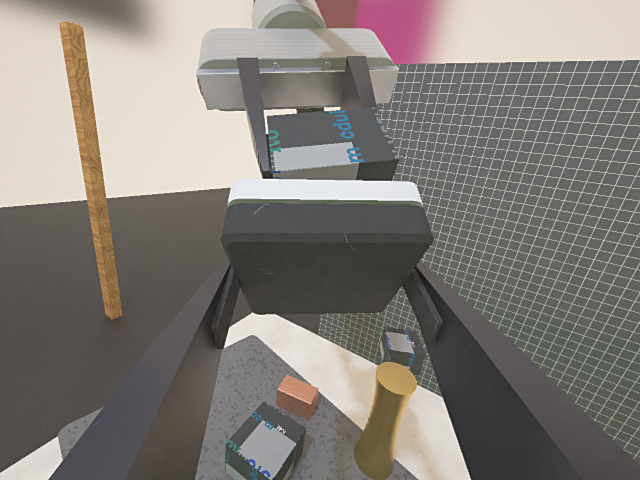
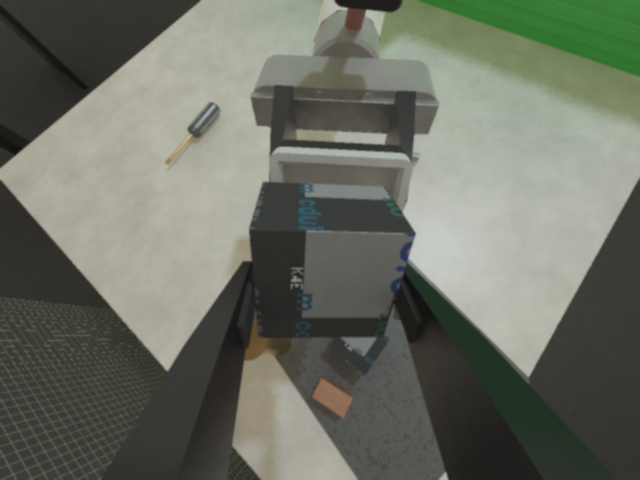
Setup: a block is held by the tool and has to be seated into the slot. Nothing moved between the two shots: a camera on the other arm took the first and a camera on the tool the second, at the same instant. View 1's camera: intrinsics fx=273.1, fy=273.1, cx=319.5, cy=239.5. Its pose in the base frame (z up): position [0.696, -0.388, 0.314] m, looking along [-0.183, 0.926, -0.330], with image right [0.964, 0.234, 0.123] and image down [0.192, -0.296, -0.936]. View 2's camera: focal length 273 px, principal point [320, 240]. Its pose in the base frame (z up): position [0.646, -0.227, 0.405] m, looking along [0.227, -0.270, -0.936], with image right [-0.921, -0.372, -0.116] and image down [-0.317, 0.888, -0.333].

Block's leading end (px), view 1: [333, 207]
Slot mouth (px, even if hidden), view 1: [321, 235]
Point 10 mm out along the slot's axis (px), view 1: [320, 218]
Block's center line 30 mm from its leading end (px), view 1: [322, 163]
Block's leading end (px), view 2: [321, 235]
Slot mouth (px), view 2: [336, 219]
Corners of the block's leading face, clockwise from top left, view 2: [262, 181], [385, 186], [365, 277], [267, 276]
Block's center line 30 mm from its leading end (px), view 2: [326, 279]
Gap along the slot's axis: 16 mm
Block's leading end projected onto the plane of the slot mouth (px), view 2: [323, 217]
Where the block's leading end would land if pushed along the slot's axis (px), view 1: [336, 235]

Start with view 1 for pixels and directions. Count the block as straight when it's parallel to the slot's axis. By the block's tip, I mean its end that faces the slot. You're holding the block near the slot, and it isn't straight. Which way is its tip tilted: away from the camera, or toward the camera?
away

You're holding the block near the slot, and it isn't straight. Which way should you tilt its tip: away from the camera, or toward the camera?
toward

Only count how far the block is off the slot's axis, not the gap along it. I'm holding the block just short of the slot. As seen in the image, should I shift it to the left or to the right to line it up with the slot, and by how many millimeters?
To the left, 7 mm

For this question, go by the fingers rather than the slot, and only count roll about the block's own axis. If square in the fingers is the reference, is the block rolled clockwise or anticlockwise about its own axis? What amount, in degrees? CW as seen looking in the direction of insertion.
Clockwise, 2.3°

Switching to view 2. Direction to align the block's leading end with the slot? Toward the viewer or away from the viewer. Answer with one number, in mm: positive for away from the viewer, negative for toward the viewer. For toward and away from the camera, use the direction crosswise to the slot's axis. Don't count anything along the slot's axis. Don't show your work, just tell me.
0

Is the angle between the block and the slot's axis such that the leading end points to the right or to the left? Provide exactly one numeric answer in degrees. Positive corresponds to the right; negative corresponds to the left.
-7.6
